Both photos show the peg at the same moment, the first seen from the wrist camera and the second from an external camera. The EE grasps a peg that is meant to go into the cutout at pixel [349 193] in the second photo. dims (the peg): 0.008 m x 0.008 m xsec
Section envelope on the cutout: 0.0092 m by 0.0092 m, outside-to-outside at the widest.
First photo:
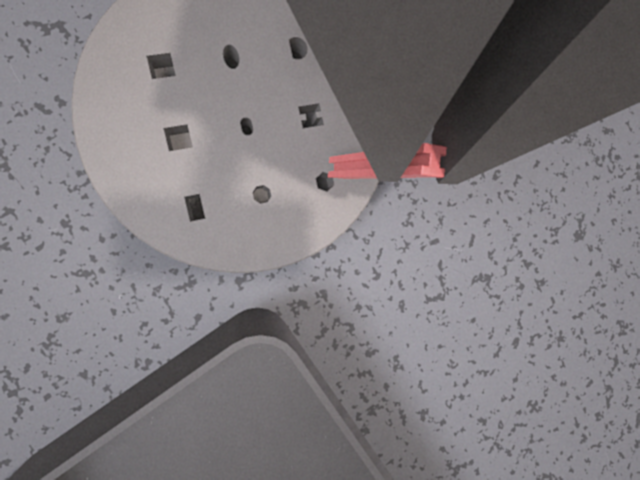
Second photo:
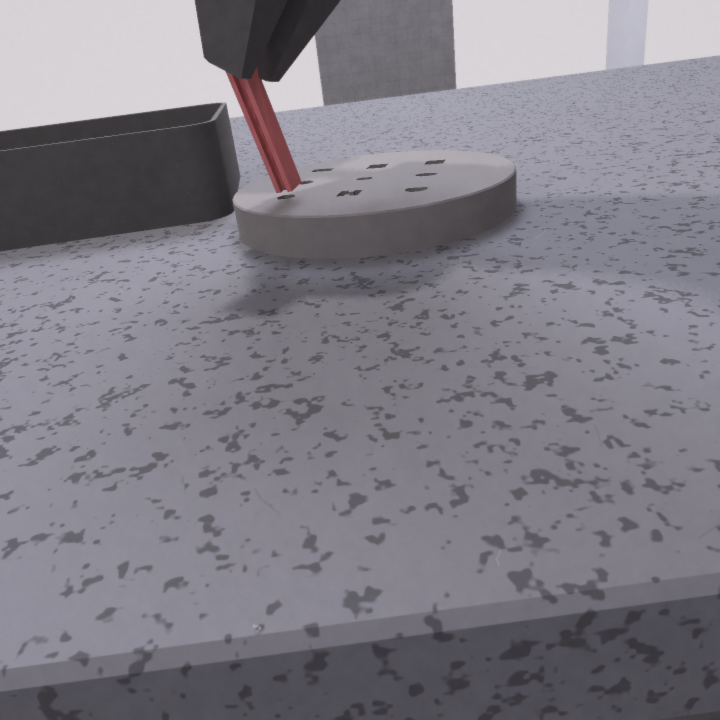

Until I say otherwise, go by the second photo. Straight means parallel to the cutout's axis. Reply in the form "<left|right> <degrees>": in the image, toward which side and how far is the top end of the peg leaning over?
left 12.5
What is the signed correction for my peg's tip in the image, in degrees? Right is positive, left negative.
-12.5°
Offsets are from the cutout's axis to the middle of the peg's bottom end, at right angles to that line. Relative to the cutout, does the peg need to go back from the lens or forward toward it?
Forward toward the lens, 2.6 mm.
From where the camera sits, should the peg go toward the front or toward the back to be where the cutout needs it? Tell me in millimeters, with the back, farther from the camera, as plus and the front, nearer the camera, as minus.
-2.6 mm
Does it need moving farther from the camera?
No.
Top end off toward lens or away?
toward
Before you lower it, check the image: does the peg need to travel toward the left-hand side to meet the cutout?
No
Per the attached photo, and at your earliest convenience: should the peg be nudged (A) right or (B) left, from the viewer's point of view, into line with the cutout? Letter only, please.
A
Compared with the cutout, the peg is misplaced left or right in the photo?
Left
